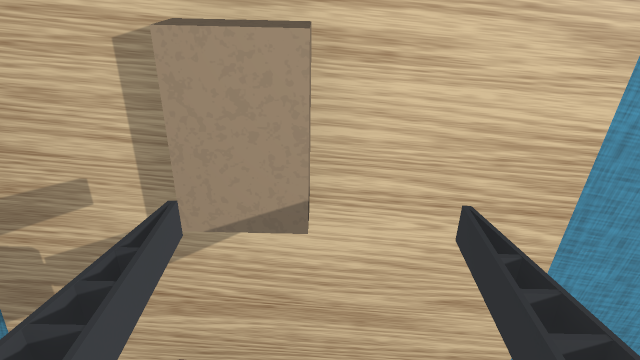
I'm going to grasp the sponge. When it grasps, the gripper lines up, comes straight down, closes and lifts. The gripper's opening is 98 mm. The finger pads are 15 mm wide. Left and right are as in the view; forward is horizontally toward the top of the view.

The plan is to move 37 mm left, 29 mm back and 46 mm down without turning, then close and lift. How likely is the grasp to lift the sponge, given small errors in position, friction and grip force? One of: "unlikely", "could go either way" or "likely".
likely

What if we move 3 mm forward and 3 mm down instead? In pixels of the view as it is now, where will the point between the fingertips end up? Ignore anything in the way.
(319, 208)

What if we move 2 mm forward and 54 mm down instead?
(320, 154)
